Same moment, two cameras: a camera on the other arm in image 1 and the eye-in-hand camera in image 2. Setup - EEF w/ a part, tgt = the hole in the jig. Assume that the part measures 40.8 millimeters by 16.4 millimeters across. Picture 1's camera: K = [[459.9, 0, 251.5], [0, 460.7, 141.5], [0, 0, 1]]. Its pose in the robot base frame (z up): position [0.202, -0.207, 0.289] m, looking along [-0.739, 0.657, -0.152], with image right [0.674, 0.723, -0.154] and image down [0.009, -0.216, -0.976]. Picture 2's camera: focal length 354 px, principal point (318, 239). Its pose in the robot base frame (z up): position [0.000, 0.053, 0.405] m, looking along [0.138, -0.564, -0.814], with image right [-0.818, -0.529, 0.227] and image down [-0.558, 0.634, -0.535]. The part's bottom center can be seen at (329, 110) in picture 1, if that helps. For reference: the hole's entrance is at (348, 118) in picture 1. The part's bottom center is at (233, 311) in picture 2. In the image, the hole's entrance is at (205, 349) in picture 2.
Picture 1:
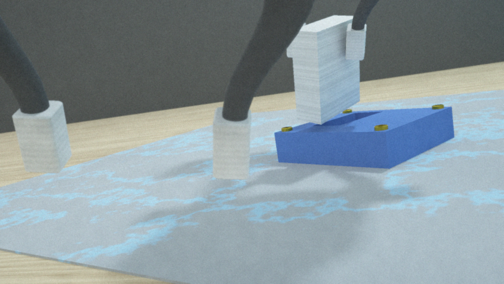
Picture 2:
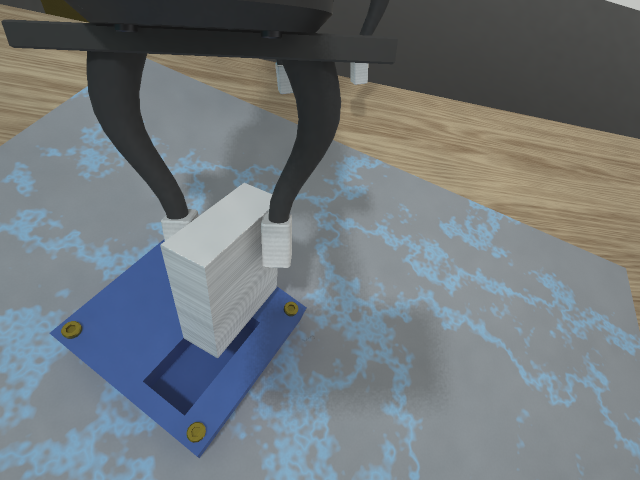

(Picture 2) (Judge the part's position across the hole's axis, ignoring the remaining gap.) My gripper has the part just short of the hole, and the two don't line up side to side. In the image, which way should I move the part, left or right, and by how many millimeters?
Left, 11.1 mm
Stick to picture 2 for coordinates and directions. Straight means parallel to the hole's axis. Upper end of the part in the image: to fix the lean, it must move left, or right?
right
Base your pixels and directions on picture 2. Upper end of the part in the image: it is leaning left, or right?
left
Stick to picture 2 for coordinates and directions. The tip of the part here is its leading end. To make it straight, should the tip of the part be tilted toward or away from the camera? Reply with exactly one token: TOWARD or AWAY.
AWAY
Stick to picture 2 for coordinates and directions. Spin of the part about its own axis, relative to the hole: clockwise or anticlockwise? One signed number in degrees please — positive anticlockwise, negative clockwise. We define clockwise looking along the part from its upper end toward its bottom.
+2.9
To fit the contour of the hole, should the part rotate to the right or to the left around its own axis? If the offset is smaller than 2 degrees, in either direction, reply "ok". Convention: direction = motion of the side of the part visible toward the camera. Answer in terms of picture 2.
left
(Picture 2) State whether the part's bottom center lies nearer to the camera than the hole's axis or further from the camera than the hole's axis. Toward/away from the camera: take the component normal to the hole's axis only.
further
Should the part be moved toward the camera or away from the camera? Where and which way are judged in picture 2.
toward the camera
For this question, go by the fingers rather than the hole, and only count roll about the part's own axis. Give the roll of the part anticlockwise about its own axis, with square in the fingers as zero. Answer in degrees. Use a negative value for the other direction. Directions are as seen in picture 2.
-26.7
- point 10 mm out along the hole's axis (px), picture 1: (346, 102)
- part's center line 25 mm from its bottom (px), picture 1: (327, 68)
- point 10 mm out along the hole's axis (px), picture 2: (205, 342)
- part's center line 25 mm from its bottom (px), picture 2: (230, 270)
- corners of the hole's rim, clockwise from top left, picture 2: (223, 295), (260, 322), (184, 415), (142, 381)
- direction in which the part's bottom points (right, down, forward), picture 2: [-0.12, 0.73, 0.67]
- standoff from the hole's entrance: 8.2 mm
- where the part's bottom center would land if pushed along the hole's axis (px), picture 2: (233, 317)
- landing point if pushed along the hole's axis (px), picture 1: (331, 123)
